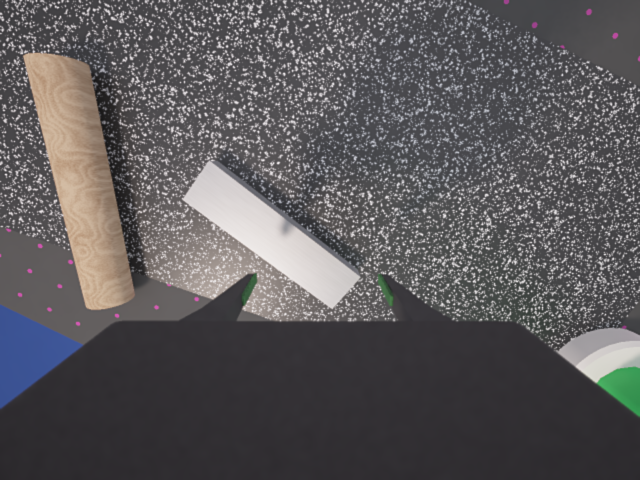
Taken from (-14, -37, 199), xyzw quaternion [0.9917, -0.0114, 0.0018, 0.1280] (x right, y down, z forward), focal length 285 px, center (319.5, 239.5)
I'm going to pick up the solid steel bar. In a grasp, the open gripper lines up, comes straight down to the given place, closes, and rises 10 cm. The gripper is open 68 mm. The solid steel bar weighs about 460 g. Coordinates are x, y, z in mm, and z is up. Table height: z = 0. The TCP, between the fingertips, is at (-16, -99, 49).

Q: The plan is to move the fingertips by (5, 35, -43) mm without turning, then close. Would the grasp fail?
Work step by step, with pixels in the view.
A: Open fingertips: (274, 204) and (374, 204)
Their height above the table: 6 mm
Way in: a finger hits the solid steel bar at (270, 210).
Answer: Yes.

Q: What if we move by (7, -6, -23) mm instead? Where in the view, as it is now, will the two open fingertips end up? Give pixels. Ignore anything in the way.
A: (275, 273) and (380, 273)

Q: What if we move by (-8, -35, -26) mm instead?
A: (257, 310) and (357, 311)

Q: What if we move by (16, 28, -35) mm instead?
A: (288, 216) and (392, 217)

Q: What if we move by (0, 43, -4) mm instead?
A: (252, 199) and (378, 200)

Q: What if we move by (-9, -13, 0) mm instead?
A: (244, 299) and (362, 299)

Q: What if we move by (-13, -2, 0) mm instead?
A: (234, 281) and (354, 282)

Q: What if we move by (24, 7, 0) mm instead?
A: (298, 264) and (420, 264)
